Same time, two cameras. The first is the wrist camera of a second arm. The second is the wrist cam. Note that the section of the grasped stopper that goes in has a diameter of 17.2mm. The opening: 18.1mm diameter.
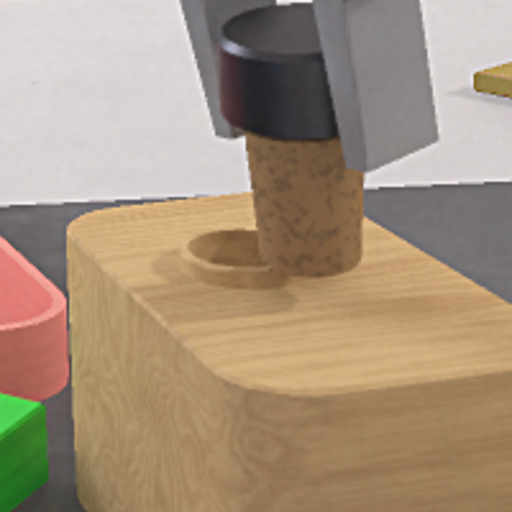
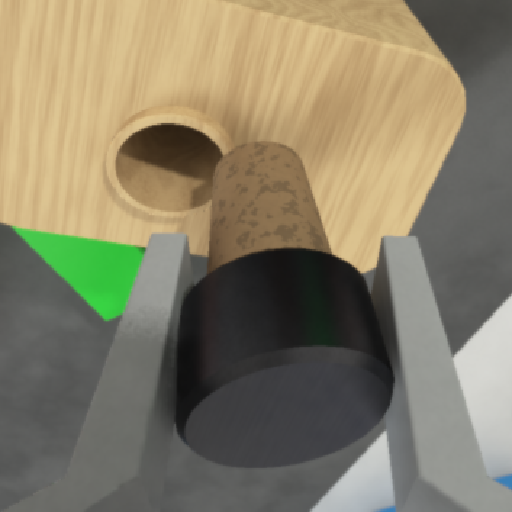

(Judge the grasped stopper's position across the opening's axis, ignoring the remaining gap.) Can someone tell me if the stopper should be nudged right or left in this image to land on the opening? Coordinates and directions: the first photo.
It should be nudged left.
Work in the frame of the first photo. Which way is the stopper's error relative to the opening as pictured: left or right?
Right
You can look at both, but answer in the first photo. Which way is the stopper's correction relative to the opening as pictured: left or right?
Left
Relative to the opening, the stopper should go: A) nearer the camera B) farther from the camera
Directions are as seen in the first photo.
B
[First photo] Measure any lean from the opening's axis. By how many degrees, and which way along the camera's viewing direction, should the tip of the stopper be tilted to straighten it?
7° toward the camera
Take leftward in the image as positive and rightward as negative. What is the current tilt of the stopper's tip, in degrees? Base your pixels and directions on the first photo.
-2°
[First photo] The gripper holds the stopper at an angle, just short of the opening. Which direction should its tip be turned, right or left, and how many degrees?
Left, 2 degrees
